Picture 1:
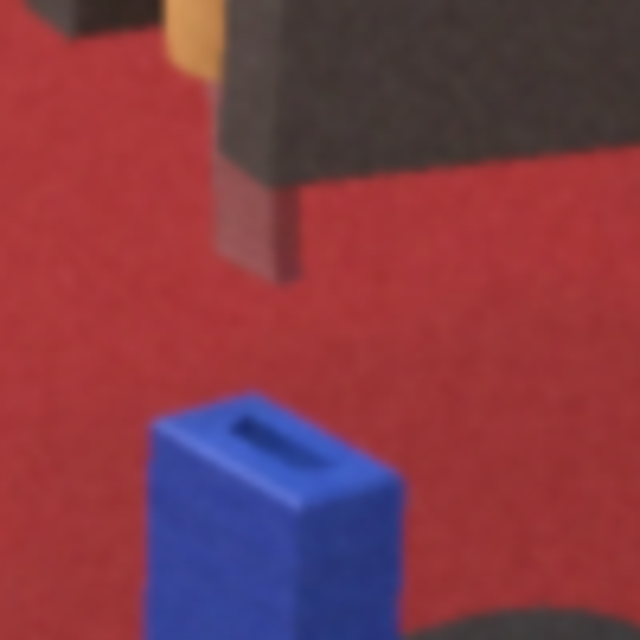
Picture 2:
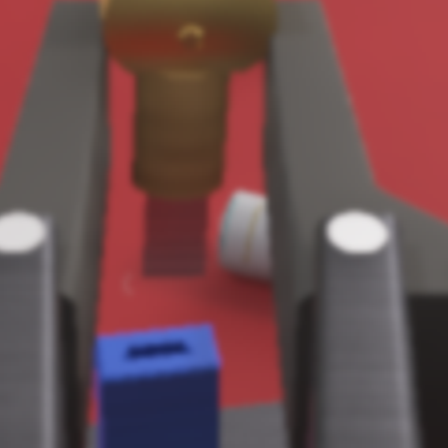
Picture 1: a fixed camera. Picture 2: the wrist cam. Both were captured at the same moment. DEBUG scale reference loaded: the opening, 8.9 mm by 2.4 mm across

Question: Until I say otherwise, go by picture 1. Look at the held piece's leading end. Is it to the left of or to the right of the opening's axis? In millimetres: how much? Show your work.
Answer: Bottom at [255, 266], opening at [277, 445]
Gap along the axis ≈ 10.2 mm
Pushed straight in, it lands at [250, 435]
Its miss has a component of 27.5 px left
Scale that way ≈ 17.85 px/mm
Offset = 27.5 / 17.85 = 1.5 mm
Answer: left, 1.5 mm
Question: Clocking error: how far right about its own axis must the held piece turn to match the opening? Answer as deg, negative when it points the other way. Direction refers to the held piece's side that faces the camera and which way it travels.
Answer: +3
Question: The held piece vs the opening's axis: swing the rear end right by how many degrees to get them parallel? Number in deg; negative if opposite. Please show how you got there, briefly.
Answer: Bottom at [255, 266]
10 mm back along its center line: [249, 98]
If it were straight, that would be at [260, 99]
The difference has a component of 10.7 px left
At about 18.12 px/mm, that's 10.7 / 18.12 = 0.6 mm
Its rear end leans asin(0.6 / 10) = 3° that way, so its bottom points right
Answer: +3
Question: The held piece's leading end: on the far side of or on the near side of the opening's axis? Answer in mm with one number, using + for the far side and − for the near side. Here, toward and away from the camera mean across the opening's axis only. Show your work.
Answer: Picture 1: bottom at [255, 266], opening at [277, 445]
Picture 2: bottom at [172, 274], opening at [156, 350]
Let g be the gap along the axis, d the offset away from picture 1's camera, and s the offset to the right in picture 1
s ≈ -1.5 mm
In picture 1 it looks 9.9 mm out along the axis: 0.92 g + 0.4 d = 9.9
In picture 2 it looks 1.9 mm across the axis (right is positive): 0.87 d - 0.49 s = 1.9
Solving: g = 10.2 mm, d = 1.3 mm
Answer: +1.3
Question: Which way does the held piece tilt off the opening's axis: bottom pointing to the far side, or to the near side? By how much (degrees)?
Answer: near side, 1 degree
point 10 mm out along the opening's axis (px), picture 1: [282, 280]
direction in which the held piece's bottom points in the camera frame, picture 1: [0.03, 0.92, 0.39]
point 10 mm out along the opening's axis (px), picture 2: [156, 279]
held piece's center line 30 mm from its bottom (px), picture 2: [184, 39]
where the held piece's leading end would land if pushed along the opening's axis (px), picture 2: [172, 345]
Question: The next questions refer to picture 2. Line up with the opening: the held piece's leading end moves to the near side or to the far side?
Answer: near side
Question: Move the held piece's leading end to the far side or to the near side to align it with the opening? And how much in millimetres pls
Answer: near side, 0.7 mm
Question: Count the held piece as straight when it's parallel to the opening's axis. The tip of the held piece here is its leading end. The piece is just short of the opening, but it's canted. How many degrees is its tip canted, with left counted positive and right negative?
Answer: +3°
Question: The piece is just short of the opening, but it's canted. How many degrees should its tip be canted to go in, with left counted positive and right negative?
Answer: -3°
